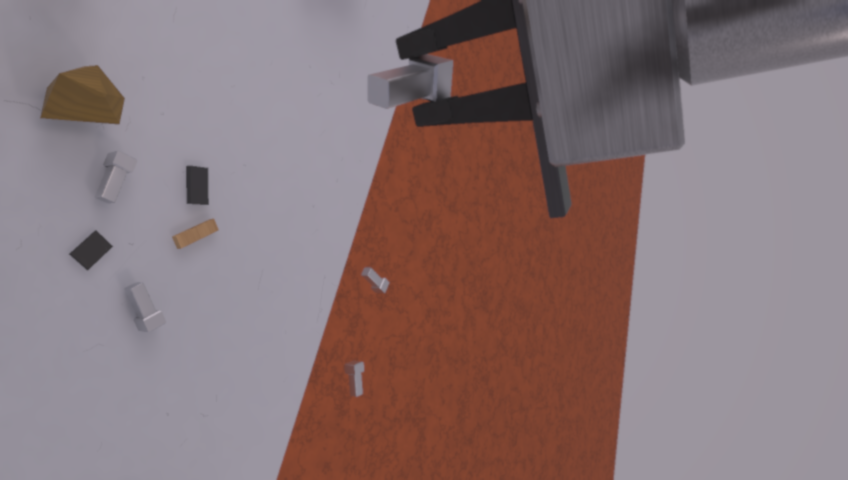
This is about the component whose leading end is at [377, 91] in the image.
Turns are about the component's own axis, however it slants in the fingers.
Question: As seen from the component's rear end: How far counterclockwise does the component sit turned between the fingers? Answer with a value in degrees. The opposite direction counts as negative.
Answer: 21
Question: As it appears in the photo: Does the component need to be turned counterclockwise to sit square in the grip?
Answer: Yes
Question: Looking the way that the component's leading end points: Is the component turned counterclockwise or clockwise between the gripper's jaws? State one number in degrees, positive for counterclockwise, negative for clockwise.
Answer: 21
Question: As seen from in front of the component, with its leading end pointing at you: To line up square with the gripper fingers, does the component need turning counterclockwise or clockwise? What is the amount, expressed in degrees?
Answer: 21° counterclockwise
